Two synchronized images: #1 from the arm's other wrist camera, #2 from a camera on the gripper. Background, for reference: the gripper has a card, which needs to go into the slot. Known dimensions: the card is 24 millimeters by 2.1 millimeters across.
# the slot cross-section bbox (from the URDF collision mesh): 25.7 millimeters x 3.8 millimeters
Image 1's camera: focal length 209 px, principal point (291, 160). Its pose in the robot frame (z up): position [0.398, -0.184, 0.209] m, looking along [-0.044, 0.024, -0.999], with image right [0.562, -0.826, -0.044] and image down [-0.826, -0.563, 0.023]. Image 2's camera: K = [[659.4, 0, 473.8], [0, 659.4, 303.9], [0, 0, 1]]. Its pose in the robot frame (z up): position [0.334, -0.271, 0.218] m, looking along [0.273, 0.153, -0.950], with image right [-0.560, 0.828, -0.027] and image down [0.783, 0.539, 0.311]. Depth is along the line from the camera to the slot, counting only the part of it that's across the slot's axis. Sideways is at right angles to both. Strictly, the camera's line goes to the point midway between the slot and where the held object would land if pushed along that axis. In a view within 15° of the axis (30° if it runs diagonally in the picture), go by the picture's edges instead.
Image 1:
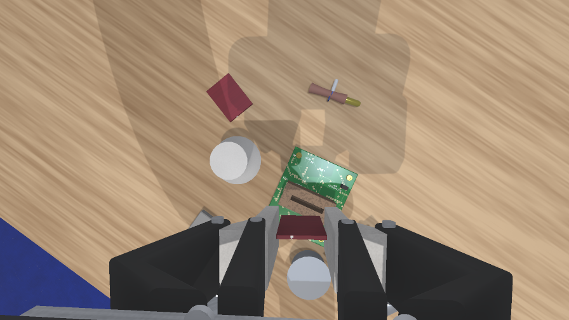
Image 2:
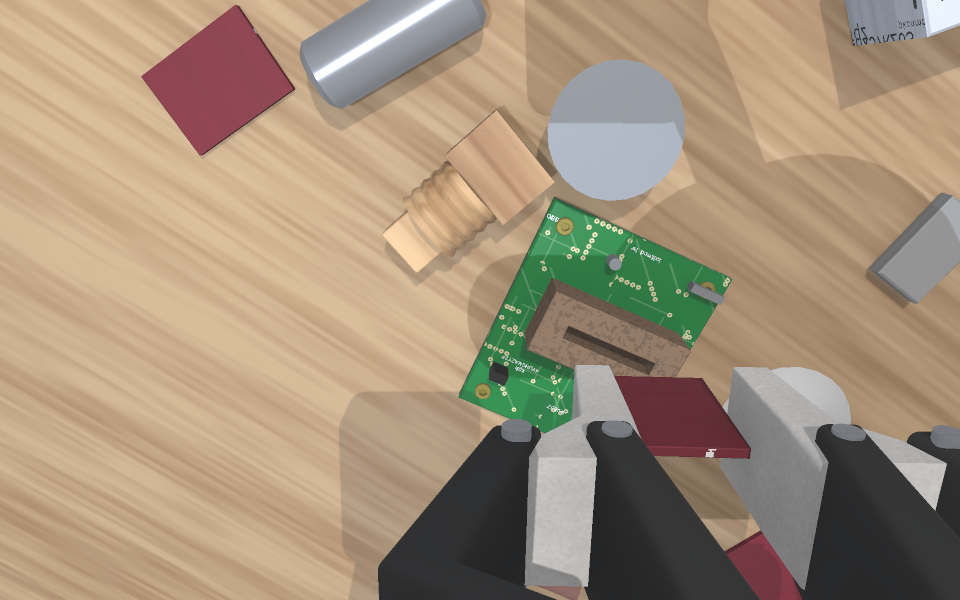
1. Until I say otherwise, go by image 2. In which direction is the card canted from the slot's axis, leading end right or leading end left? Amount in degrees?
1 degree right
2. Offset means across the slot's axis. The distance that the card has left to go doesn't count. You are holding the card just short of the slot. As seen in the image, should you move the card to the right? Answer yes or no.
No
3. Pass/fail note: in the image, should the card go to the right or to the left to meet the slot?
To the left
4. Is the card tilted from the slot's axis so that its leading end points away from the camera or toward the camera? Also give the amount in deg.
1 degree away
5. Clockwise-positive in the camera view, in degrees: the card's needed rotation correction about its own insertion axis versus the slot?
24°
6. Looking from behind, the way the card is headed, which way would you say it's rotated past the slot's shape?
Counterclockwise.
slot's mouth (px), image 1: (307, 204)
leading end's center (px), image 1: (300, 217)
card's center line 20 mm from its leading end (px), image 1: (301, 228)
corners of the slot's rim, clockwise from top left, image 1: (292, 194), (324, 209), (322, 214), (290, 199)
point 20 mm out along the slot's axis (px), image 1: (308, 211)
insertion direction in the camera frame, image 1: [0.04, -0.02, 1.00]
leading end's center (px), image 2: (648, 380)
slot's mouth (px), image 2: (609, 350)
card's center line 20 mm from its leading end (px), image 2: (669, 421)
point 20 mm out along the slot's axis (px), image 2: (623, 382)
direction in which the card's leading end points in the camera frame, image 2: [0.05, -0.30, 0.95]
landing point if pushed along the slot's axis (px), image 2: (628, 342)
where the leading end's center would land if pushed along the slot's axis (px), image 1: (300, 207)
